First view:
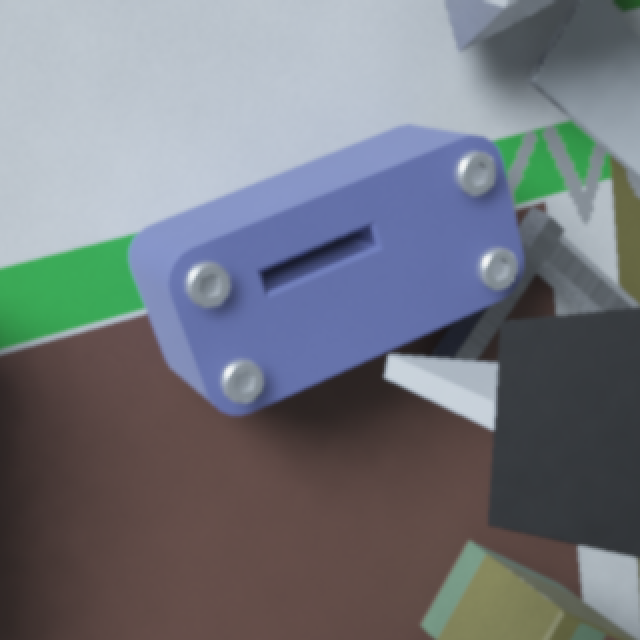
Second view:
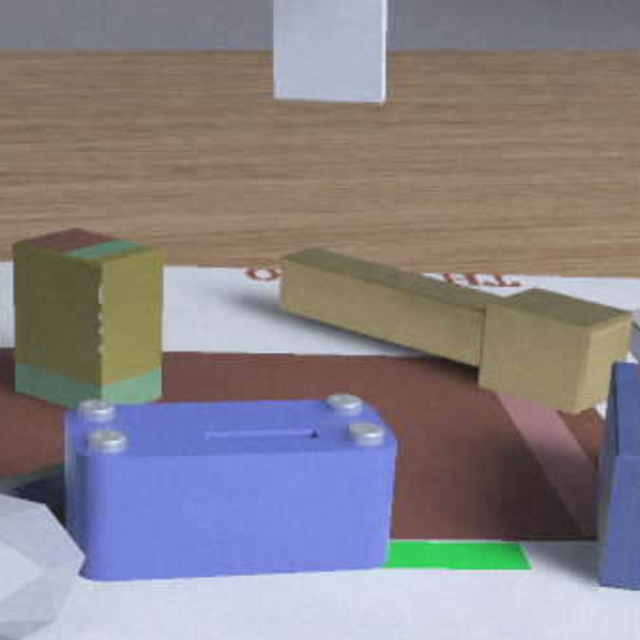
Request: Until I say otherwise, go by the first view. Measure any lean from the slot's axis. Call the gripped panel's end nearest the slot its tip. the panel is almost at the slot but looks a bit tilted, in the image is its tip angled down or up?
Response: its tip is angled down.
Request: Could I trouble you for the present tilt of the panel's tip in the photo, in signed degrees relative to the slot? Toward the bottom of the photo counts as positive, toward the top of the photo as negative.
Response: +1.9°
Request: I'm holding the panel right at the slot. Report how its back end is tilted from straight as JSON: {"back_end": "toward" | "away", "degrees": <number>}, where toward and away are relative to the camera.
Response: {"back_end": "away", "degrees": 2.8}
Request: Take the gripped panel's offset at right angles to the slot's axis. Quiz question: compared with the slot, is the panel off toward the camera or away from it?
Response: Toward it
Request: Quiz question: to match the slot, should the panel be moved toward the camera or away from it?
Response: Away from it
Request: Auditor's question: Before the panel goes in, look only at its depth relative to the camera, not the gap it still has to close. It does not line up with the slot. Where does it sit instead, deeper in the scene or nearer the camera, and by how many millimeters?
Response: Nearer the camera, 6.5 mm
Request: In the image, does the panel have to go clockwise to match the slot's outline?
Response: No.
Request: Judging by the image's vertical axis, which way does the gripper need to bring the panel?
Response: Up
